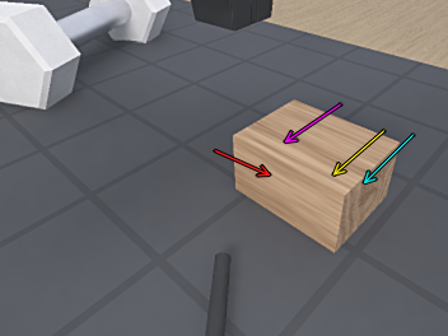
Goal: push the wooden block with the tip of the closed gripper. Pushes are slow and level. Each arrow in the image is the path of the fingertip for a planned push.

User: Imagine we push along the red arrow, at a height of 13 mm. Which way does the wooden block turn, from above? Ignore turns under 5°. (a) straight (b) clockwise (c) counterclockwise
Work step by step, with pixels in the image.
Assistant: The push goes from [215, 150] to [268, 174].
In the image, it goes mostly right.
The center of mass is at [312, 167]. Projected to the push's height, it's at [311, 171].
The push's line passes below the center of mass.
Pushing right, below the center of mass, turns it counterclockwise.
Answer: c
